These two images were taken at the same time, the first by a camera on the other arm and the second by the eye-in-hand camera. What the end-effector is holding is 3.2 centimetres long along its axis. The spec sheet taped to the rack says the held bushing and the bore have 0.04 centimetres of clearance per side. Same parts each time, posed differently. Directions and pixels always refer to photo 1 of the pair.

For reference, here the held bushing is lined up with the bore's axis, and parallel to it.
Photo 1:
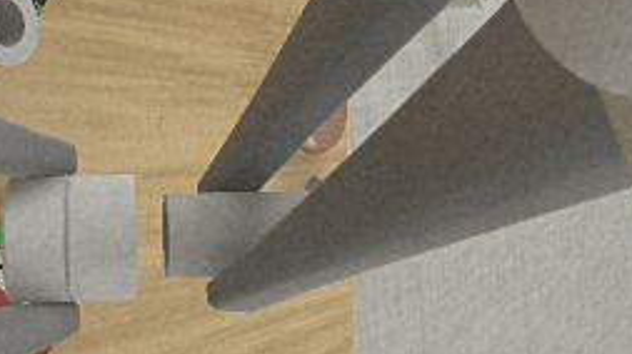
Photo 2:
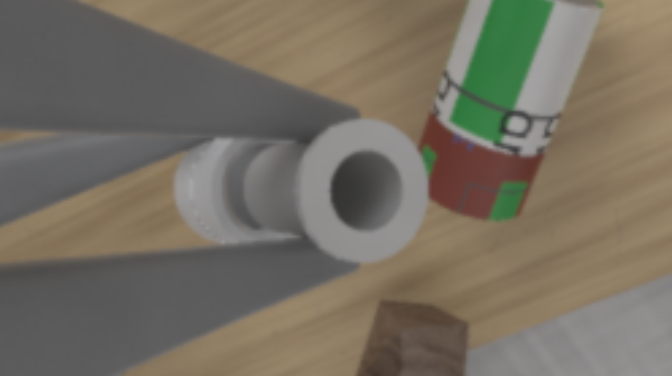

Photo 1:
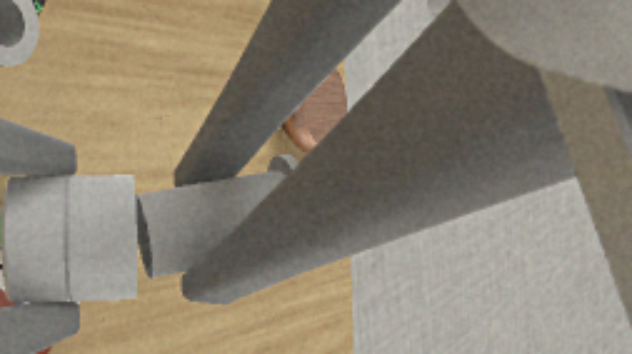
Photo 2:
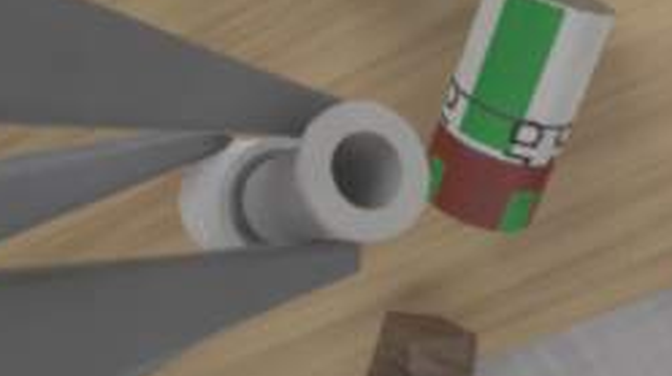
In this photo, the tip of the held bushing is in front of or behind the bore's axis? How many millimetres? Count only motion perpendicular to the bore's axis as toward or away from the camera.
0.2 mm behind
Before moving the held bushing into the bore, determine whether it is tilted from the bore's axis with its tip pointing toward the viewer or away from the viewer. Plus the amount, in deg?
6° toward
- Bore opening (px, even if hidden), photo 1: (134, 236)
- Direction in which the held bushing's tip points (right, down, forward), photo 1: [-0.96, 0.17, -0.21]
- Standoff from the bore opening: 1.7 mm

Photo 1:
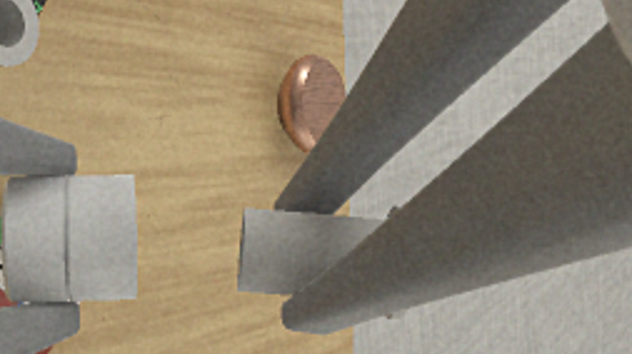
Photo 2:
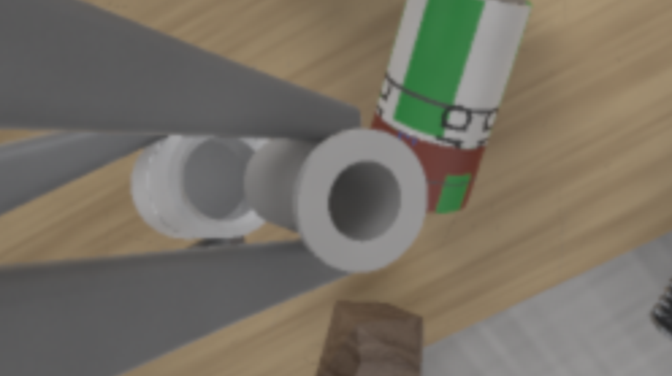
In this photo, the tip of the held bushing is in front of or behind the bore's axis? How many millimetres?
1.6 mm behind
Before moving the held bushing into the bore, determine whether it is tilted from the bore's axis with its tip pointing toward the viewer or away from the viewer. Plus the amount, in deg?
7° away
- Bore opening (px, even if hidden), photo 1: (134, 236)
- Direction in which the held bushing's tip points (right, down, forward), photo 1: [-1.00, -0.08, 0.03]
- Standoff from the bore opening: 21.1 mm

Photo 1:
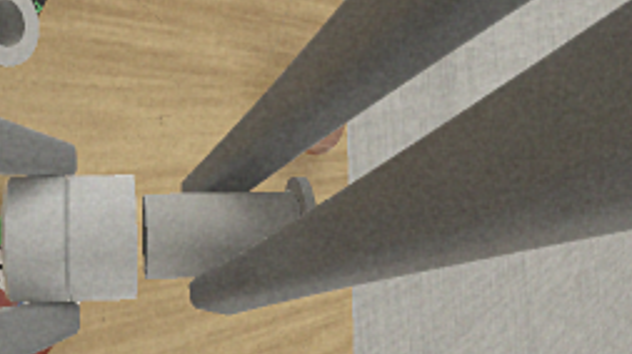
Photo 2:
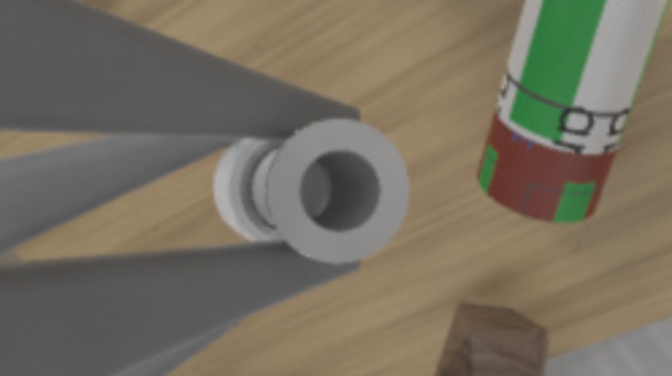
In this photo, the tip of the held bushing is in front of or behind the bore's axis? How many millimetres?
0.1 mm behind
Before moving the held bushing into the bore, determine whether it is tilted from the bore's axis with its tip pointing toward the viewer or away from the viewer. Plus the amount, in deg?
0°
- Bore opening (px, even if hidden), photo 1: (134, 236)
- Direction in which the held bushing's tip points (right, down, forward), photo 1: [-0.99, 0.02, -0.11]
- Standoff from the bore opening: 2.0 mm

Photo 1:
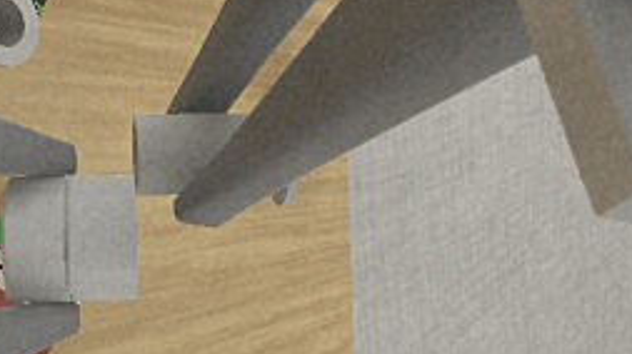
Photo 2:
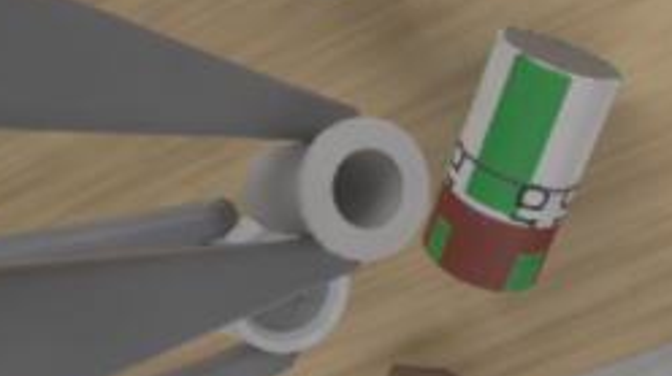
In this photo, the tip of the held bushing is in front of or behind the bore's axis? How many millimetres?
8.1 mm behind
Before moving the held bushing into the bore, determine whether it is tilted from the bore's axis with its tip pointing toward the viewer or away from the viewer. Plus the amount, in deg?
1° toward
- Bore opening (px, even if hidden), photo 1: (134, 236)
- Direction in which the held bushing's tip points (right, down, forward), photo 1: [-0.99, 0.03, -0.13]
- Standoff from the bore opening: 0.9 mm
